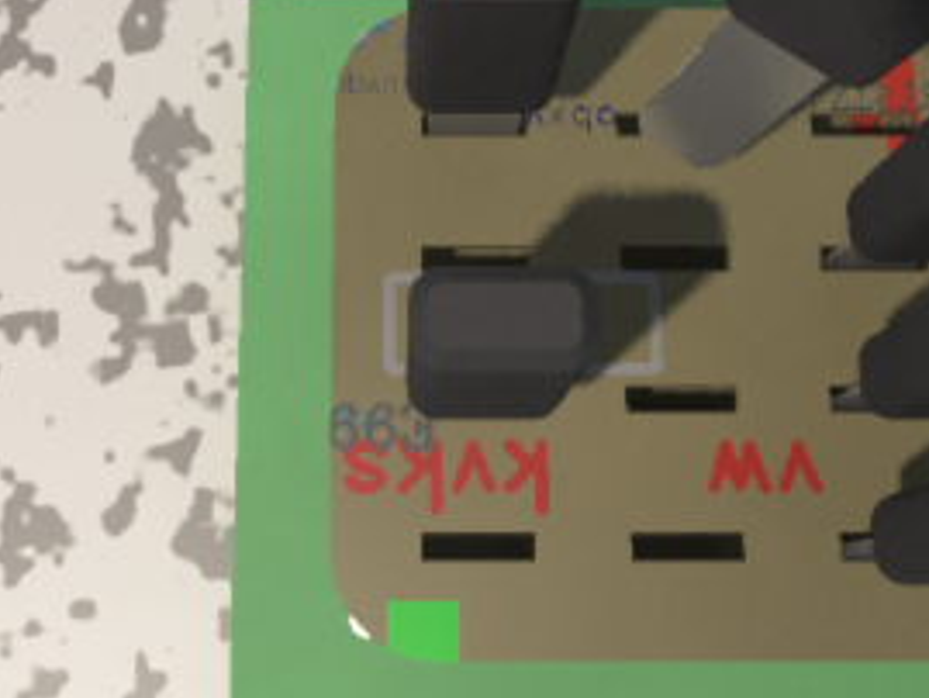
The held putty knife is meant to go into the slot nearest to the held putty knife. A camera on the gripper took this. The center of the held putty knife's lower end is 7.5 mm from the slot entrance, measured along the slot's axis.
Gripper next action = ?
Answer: Swing the held putty knife's tail end 6° left, pivoting on its leading end. Turn it 32° counterclockwise, as seen from its tail end. Move the held putty knife 0.1 cm right and 0.5 cm toward the top of the picture. Then guide it straight in.
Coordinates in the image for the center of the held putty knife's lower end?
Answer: (669, 149)
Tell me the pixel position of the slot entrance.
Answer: (668, 124)
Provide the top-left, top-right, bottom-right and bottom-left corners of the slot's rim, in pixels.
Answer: (615, 112), (721, 112), (722, 136), (616, 136)
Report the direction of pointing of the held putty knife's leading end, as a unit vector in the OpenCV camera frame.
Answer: [-0.10, 0.34, 0.93]
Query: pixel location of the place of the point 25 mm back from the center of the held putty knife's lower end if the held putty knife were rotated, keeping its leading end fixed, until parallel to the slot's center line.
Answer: (692, 107)
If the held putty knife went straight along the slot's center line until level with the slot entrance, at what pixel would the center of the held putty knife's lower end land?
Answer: (662, 160)
